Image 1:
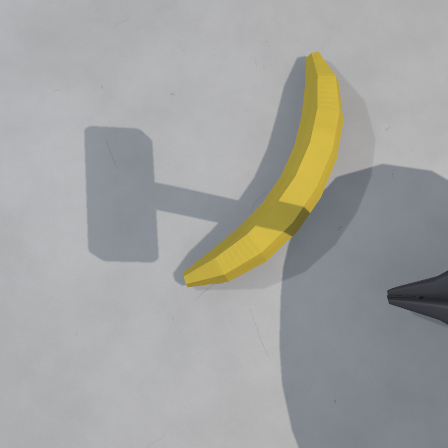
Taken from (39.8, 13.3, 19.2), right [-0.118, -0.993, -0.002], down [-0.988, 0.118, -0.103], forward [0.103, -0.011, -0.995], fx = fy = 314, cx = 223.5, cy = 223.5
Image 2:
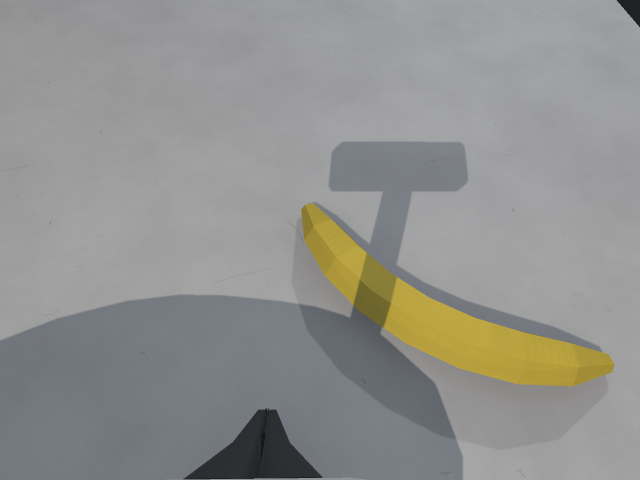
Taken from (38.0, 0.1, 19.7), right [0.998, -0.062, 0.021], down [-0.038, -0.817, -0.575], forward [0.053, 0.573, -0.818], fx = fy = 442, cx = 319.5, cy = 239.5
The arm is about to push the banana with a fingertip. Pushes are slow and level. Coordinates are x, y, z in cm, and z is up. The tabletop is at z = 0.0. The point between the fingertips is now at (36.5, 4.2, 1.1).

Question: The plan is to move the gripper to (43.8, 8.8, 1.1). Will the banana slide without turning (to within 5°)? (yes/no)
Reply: yes

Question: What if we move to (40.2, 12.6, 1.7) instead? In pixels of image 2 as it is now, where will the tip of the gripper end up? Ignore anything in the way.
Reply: (341, 240)

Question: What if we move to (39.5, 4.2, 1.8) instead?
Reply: (342, 417)

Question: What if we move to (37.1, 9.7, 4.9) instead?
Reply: (274, 257)

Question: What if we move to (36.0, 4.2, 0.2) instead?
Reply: (256, 431)
